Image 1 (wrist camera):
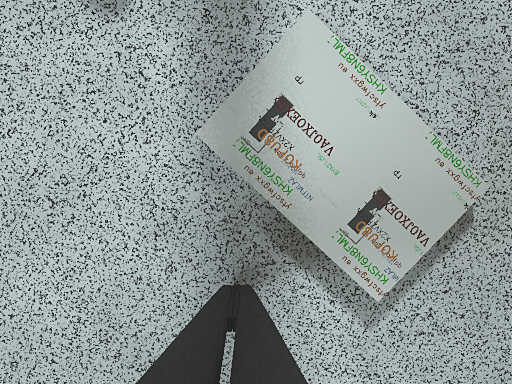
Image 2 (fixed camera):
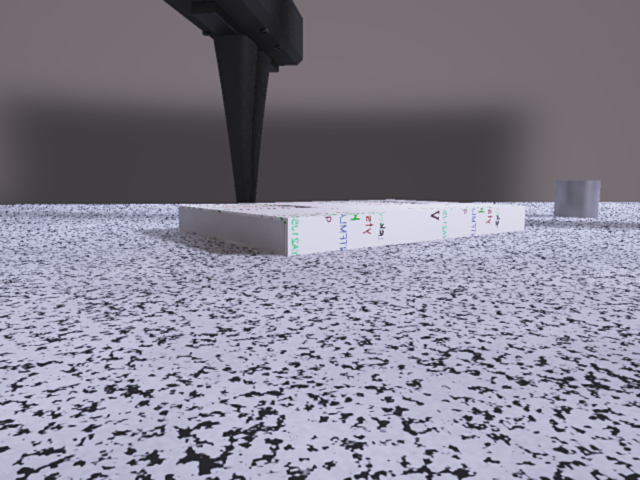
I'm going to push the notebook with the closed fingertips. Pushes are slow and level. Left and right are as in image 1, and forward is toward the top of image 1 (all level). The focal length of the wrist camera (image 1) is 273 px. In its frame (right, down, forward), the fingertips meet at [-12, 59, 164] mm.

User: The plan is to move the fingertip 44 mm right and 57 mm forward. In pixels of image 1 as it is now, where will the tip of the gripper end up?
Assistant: [310, 195]

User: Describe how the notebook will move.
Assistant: It slides along with almost no turn.

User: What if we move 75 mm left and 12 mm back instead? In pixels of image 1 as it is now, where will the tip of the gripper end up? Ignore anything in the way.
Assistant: [110, 309]
